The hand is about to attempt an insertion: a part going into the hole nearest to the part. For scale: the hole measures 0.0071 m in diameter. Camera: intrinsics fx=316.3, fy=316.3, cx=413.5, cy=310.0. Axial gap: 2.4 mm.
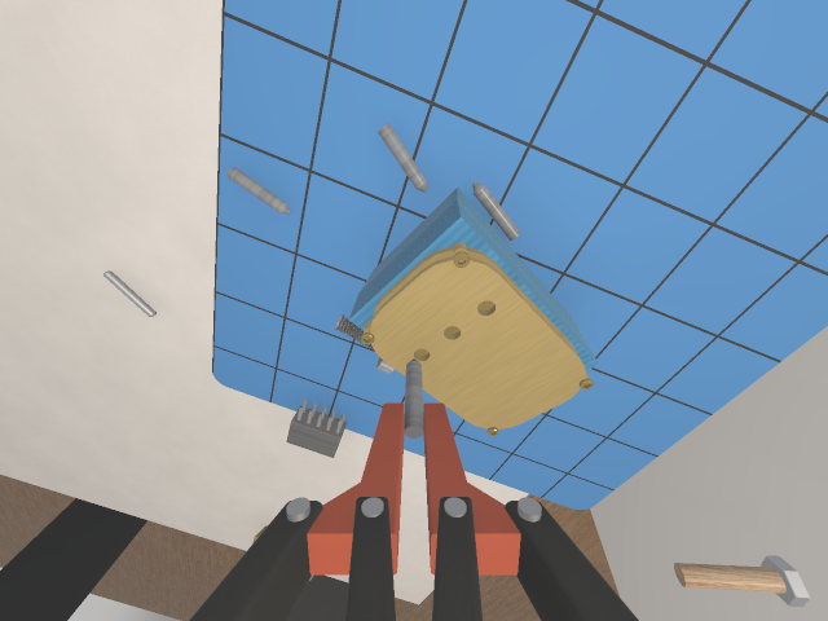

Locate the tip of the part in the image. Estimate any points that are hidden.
[414, 360]

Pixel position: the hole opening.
[421, 355]

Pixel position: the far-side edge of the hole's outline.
[421, 361]

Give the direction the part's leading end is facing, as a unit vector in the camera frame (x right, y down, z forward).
[0.00, -0.56, 0.83]

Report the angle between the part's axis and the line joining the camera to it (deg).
42.8°

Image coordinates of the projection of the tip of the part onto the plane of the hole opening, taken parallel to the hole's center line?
[414, 356]

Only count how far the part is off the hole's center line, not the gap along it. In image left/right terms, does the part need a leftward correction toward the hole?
No

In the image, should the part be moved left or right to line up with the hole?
Right

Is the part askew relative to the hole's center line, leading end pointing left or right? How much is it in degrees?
left, 3.0°

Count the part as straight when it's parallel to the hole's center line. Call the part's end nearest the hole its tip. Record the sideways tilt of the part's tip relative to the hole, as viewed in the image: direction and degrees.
Left, 3.0°
